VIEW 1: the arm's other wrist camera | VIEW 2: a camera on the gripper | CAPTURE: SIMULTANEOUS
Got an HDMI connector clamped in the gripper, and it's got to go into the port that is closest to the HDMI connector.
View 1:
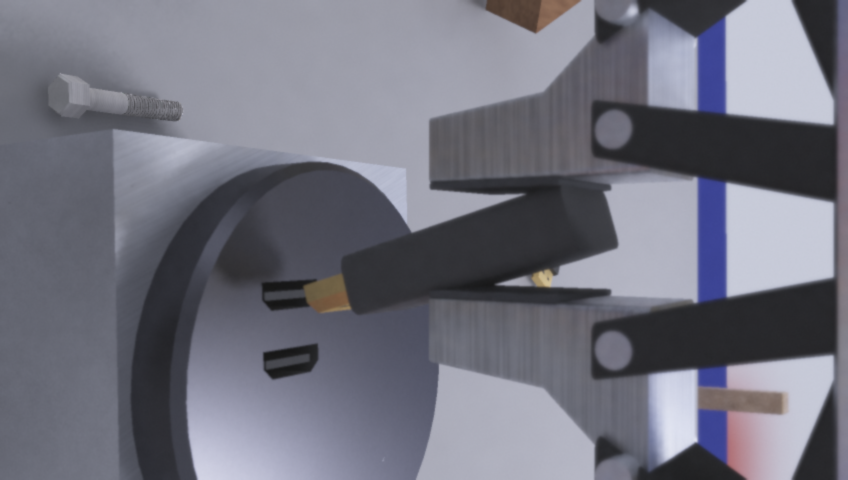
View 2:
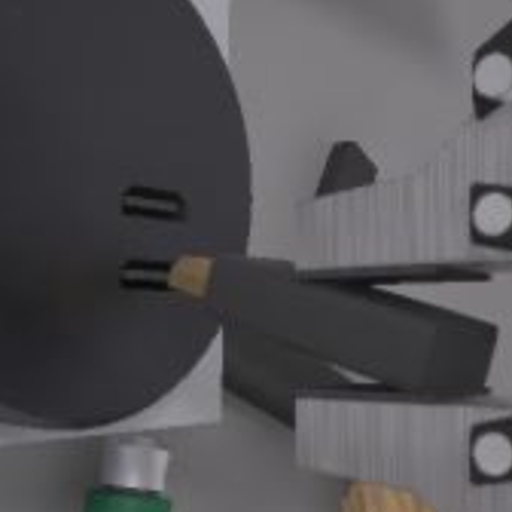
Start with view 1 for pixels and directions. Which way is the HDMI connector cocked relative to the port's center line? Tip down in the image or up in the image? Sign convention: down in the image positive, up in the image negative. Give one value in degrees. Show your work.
Tip at (332, 297)
30 mm back along its center line: (492, 248)
If it were straight, that would be at (498, 299)
The difference has a component of 51.2 px up in the image
At about 6.91 px/mm, that's 51.2 / 6.91 = 7.4 mm
Its tail end leans asin(7.4 / 30) = 14° that way, so its tip points down in the image
Final answer: 14
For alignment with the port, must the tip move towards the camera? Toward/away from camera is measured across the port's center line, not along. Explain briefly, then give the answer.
View 1: tip at (332, 297), port at (290, 294)
View 2: tip at (202, 272), port at (154, 275)
Let g be the gap along the axis, d the offset away from view 1's camera, and s the offset downward in view 1
s ≈ 0.4 mm
In view 1 it looks 6.8 mm out along the axis: 0.76 g + 0.64 d = 6.8
In view 2 it looks 7.3 mm out along the axis: 0.69 g - 0.72 d + 0.09 s = 7.3
Solving: g = 9.7 mm, d = -0.8 mm
Final answer: no
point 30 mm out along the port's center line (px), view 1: (444, 296)
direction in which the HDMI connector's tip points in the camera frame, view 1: [-0.82, 0.27, 0.50]
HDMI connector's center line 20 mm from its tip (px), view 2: (302, 306)
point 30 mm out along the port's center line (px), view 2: (305, 272)
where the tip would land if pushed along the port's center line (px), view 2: (158, 273)
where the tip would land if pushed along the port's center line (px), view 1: (287, 297)
